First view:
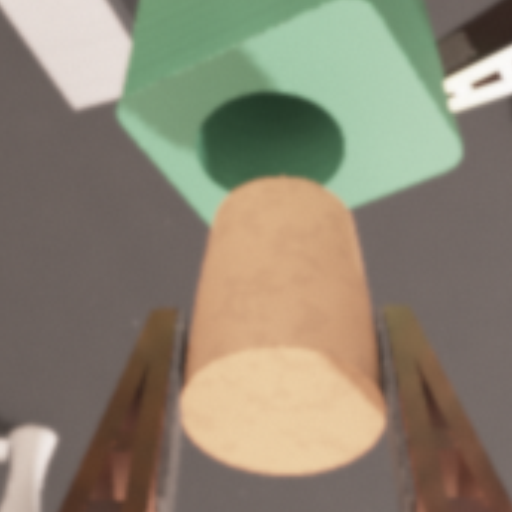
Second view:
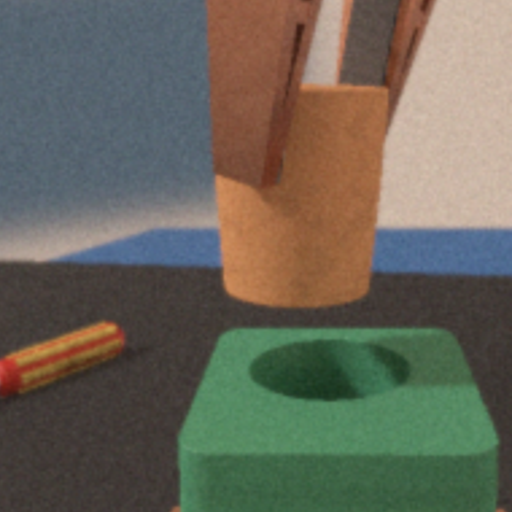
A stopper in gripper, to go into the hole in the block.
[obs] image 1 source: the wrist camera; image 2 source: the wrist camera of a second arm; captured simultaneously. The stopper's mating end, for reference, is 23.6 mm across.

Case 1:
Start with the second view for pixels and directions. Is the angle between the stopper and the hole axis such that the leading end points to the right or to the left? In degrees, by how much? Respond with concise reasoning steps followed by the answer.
Leading end at [296, 285]
20 mm back along its center line: [299, 149]
If it were straight, that would be at [295, 149]
The difference has a component of 3.7 px to the right
At about 7.01 px/mm, that's 3.7 / 7.01 = 0.5 mm
Its tail end leans asin(0.5 / 20) = 1° that way, so its leading end points to the left
Answer: 1° left
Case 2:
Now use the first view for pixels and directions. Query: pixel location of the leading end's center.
[282, 229]
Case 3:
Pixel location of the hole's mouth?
[270, 148]
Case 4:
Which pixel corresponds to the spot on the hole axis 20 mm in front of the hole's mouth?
[270, 251]
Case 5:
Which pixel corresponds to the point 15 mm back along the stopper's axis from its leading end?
[282, 315]
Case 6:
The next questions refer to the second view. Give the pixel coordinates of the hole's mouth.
[329, 367]
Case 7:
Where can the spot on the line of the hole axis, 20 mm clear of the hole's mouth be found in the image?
[329, 233]
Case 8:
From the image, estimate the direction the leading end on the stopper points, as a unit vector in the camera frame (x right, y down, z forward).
[-0.02, 0.99, 0.13]
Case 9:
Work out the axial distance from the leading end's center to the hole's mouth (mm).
12.1
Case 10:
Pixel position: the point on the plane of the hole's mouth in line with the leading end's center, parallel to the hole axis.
[297, 365]
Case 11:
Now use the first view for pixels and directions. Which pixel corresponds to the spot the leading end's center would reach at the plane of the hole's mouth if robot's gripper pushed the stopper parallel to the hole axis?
[281, 169]
